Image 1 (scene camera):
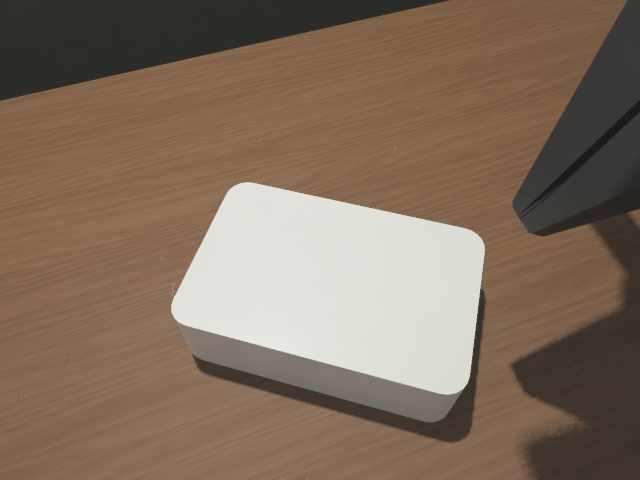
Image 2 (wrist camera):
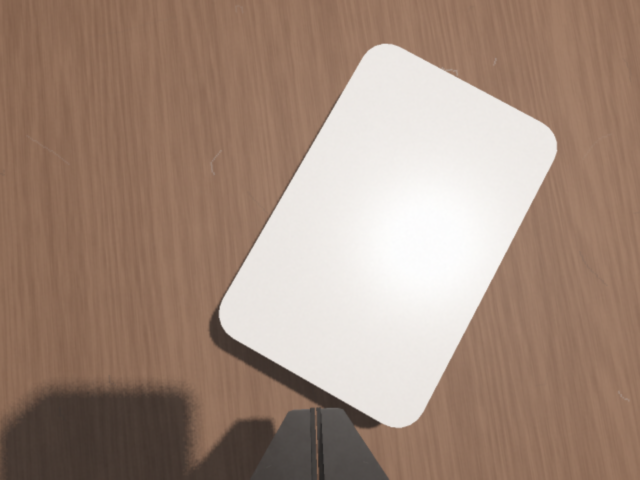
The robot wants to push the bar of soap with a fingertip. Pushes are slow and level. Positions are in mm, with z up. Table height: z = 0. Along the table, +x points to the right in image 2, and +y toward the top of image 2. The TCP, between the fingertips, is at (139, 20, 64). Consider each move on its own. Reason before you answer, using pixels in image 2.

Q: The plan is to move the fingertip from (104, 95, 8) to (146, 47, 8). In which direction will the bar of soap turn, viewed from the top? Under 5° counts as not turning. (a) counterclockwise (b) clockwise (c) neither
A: Center of mass: (385, 234)
Path: (192, 113) to (337, 280)
Looking along the push, its line passes 18 mm right of the center of mass.
Pushing on the right turns it counterclockwise.
Answer: a

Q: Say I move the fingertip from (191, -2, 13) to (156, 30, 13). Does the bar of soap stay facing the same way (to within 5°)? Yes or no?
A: Center of mass: (385, 234)
Path: (514, 470) to (376, 344)
Looking along the push, its line passes 24 mm left of the center of mass.
Pushing on the left turns it clockwise.
Answer: No

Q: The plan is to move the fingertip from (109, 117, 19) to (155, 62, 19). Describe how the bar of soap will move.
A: Center of mass: (385, 234)
Path: (207, 25) to (376, 223)
Looking along the push, its line passes 1 mm right of the center of mass.
That leaves almost no lever to turn it.
Answer: It slides along with almost no turn.
